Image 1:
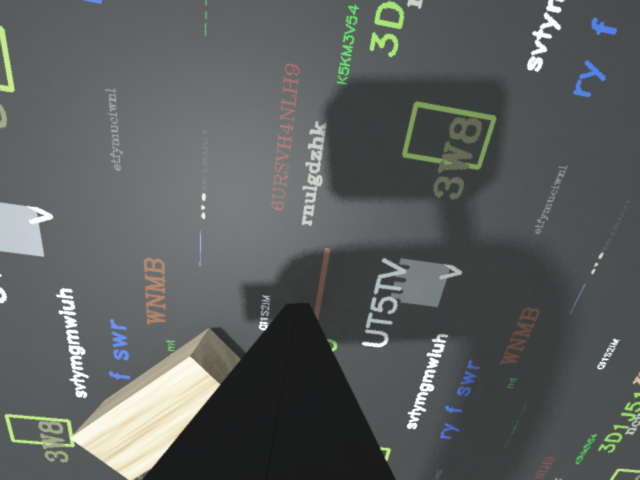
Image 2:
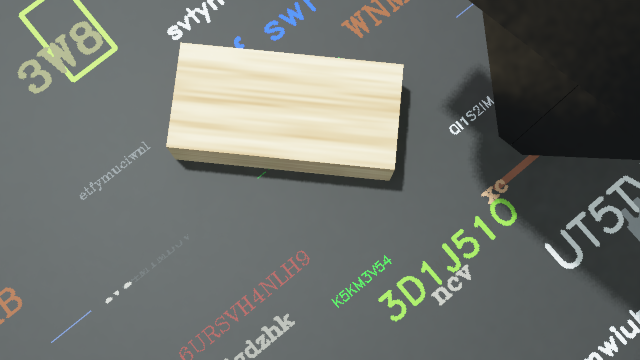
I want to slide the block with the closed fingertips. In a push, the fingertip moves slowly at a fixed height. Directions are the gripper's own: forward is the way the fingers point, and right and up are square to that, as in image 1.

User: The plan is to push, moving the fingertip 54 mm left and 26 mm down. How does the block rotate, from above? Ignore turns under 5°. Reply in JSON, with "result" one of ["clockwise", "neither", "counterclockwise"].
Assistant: {"result": "counterclockwise"}

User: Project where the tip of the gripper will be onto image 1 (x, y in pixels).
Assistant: (194, 360)

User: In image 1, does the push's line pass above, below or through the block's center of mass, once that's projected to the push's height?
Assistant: Above it
